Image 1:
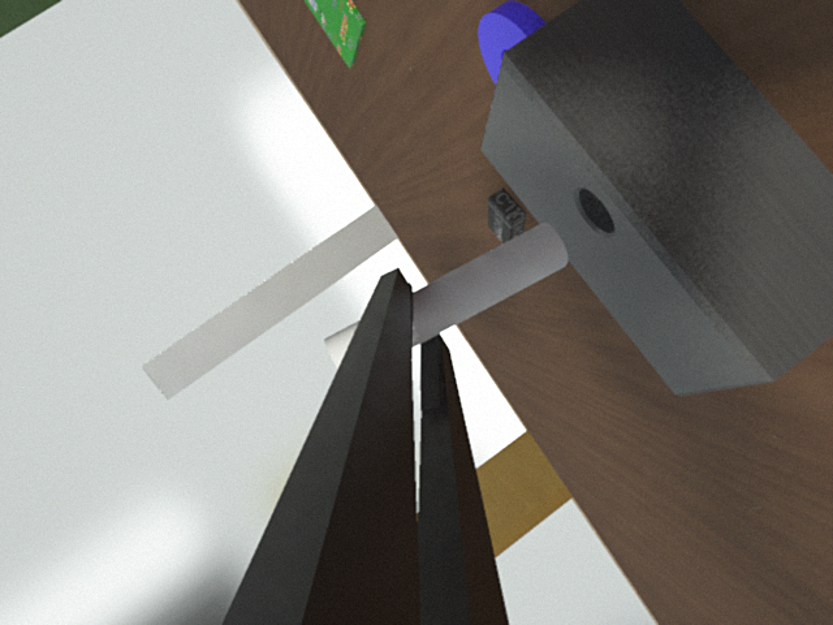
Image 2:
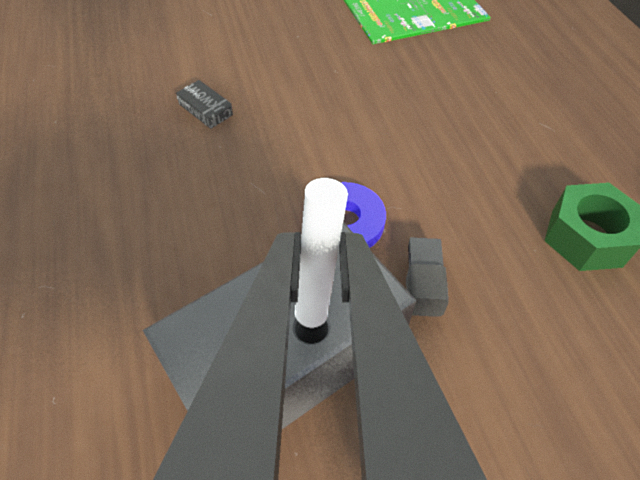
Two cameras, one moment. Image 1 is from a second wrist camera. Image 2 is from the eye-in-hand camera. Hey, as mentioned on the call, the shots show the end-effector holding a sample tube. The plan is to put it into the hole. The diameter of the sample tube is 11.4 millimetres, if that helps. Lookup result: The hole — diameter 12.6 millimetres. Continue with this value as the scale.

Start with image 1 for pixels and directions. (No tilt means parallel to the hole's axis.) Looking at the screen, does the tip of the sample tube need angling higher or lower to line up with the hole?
Higher
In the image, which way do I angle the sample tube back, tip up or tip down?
Tip up
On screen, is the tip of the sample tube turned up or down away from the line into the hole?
down
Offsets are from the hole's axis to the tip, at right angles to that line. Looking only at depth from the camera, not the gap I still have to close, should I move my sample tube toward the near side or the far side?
Toward the far side.
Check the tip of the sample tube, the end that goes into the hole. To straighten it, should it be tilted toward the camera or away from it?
Away from it
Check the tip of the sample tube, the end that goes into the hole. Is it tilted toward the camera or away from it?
Toward the camera
